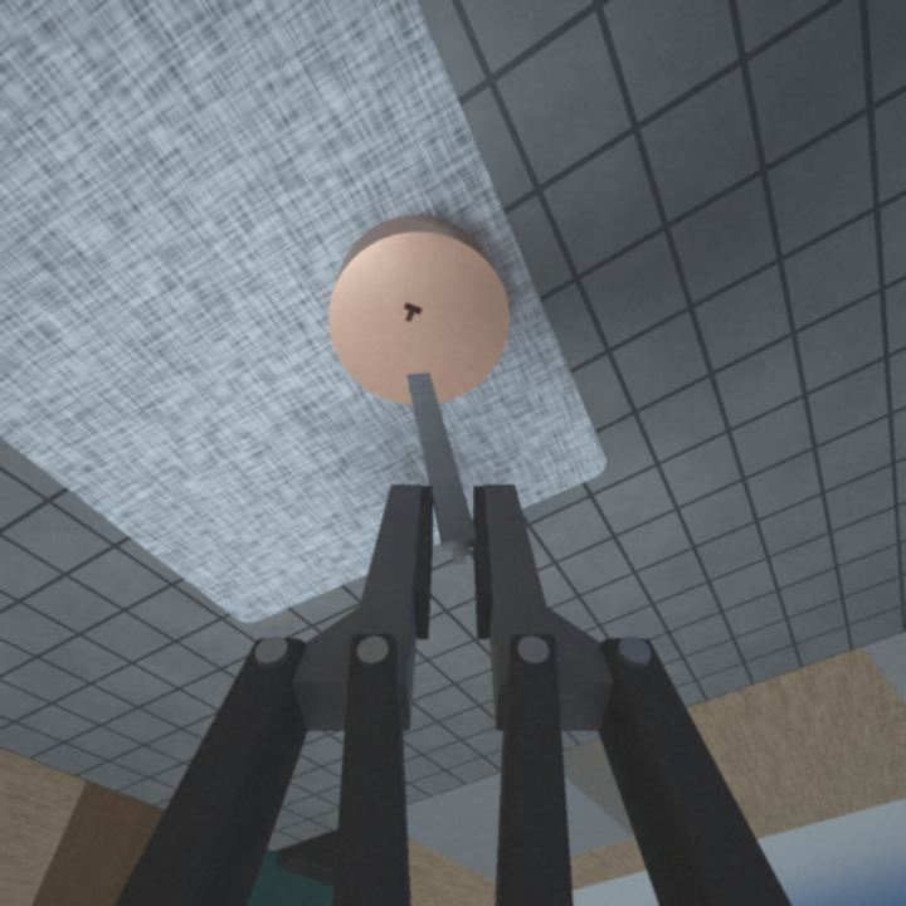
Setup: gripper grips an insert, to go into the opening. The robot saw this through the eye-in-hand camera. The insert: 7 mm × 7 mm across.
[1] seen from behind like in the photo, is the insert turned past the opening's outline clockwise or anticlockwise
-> anticlockwise
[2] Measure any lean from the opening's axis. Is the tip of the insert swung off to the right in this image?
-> No.
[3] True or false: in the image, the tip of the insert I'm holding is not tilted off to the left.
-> False
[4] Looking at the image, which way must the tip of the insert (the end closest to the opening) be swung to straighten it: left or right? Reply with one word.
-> right
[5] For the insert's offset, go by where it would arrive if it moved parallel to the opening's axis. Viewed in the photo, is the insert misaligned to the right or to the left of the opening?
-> Right
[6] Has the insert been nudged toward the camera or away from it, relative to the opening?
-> Toward it
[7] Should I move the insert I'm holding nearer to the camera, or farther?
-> I should move it farther.
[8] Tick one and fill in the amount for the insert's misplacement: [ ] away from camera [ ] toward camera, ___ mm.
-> Toward camera, 5.7 mm
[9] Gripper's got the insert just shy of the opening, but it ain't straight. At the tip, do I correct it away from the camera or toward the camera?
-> Away
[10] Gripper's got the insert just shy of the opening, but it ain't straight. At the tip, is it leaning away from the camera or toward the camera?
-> Toward
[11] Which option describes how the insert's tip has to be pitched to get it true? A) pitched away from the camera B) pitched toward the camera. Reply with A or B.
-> A
